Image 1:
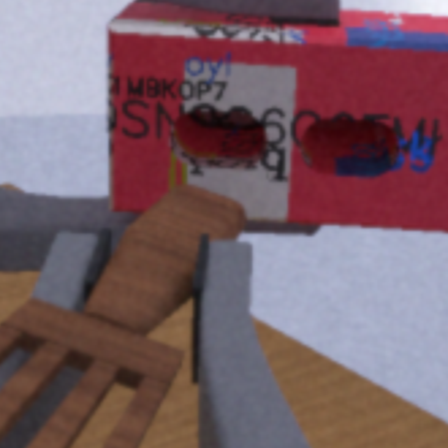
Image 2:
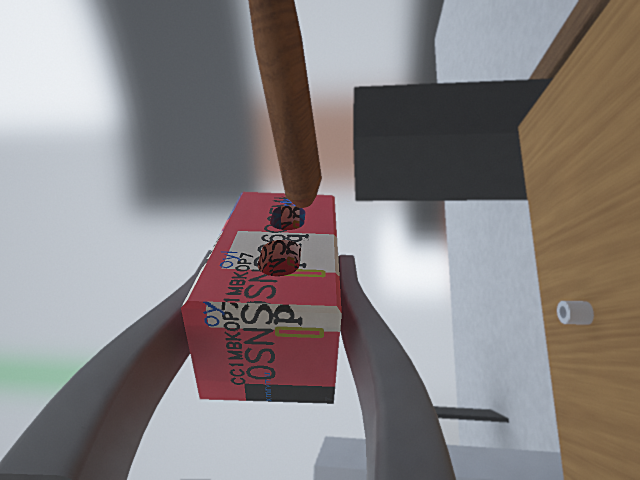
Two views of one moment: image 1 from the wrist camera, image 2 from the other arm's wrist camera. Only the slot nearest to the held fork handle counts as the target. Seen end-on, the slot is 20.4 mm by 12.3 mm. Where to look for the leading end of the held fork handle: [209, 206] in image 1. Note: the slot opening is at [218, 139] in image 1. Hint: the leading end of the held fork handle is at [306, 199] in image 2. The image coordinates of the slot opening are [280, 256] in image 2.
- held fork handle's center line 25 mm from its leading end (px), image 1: [186, 234]
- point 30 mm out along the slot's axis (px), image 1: [203, 188]
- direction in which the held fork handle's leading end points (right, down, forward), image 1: [0.11, -0.21, 0.97]
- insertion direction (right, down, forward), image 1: [0.05, -0.37, 0.93]
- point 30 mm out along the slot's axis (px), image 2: [277, 159]
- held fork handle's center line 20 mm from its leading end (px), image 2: [294, 127]
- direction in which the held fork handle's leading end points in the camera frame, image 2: [0.13, 0.83, 0.54]
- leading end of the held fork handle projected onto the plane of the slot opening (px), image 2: [305, 257]
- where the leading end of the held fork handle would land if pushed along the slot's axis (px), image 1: [218, 174]
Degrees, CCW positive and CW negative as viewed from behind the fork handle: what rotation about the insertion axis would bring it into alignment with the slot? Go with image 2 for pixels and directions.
15°
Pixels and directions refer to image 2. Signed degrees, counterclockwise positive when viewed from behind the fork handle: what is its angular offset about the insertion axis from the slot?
-15
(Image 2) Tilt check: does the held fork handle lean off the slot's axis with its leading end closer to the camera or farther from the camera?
farther
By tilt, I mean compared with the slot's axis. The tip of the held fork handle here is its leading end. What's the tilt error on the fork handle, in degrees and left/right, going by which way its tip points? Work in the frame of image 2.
10° right
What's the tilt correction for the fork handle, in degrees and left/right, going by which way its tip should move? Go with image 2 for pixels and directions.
10° left
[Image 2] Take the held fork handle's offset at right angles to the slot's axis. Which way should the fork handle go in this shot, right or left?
It should go left.
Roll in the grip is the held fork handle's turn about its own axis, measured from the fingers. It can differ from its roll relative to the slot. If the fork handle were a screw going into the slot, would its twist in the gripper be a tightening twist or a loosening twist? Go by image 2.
It would be a tightening twist of 16 degrees.
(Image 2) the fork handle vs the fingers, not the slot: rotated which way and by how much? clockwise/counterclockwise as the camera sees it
clockwise, 16°
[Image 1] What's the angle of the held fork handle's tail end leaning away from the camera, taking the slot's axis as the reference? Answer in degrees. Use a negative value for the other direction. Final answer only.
-9
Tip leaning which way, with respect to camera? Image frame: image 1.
Away from the camera.
